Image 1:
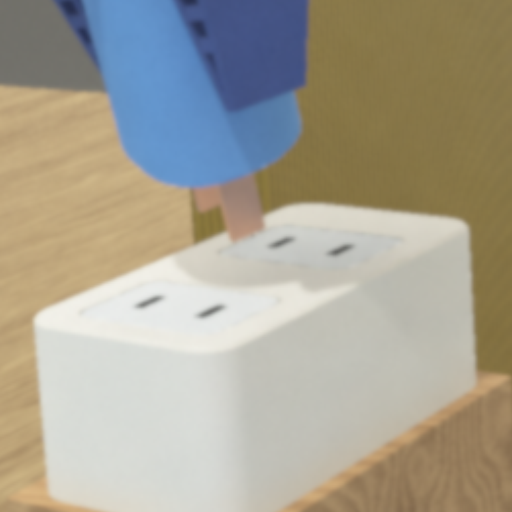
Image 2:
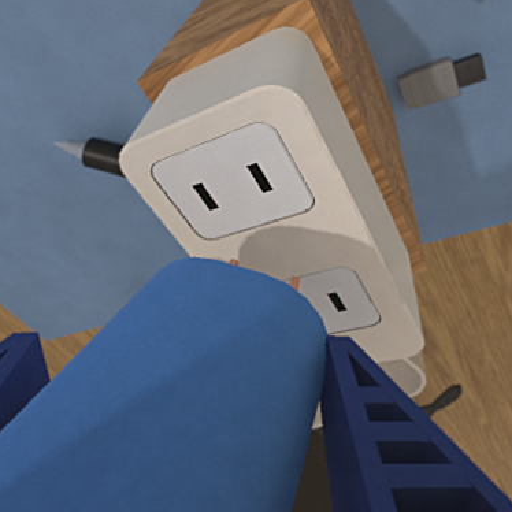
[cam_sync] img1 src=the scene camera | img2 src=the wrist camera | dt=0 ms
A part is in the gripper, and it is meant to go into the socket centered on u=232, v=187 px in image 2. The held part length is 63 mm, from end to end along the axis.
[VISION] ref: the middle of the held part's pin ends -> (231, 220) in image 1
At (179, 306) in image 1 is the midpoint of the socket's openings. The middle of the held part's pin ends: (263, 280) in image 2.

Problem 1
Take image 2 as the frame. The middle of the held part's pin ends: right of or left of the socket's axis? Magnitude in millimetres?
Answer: 10.1 mm right
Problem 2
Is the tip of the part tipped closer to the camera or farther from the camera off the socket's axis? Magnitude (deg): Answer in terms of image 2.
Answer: 13° farther
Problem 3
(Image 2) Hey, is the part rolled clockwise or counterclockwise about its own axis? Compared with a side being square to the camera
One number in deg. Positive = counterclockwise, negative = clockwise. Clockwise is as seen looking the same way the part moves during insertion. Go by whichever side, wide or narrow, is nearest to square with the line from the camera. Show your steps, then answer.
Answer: Across its tip, its midline runs from (230, 270) to (298, 290)
Square to the camera, that would run from (233, 262) to (295, 298)
So it's rolled about 18° counterclockwise
Final answer: 18
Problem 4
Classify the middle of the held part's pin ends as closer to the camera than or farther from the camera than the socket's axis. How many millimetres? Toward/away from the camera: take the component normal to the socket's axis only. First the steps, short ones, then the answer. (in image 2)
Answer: Image 2: tip at (263, 280), socket at (232, 187)
Image 1: tip at (231, 220), socket at (179, 306)
Let g be the gap along the axis, d the offset away from image 2's camera, and s the offset to the right in image 2
s ≈ 10.1 mm
In image 2 it looks 15.9 mm out along the axis: 0.63 g + 0.77 d - 0.07 s = 15.9
In image 1 it looks 14.0 mm out along the axis: 0.96 g + 0.07 d + 0.28 s = 14.0
Solving: g = 10.7 mm, d = 12.8 mm
Final answer: 12.8 mm farther
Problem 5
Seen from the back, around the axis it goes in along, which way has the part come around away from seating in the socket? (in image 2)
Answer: Clockwise
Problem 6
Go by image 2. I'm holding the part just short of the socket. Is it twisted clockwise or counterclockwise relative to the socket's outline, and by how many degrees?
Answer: Clockwise, 31 degrees.
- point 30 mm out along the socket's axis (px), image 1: (166, 128)
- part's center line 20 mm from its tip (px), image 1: (206, 119)
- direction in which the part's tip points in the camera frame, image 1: [0.22, 0.88, 0.42]
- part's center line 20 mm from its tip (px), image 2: (225, 347)
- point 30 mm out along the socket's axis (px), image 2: (196, 311)
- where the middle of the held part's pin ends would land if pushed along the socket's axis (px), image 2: (269, 242)
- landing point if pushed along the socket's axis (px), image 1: (235, 280)
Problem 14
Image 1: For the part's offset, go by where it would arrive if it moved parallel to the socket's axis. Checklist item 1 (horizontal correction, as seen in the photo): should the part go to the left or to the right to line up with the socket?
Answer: Left
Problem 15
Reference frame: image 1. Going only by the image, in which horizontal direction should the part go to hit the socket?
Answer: Leftward
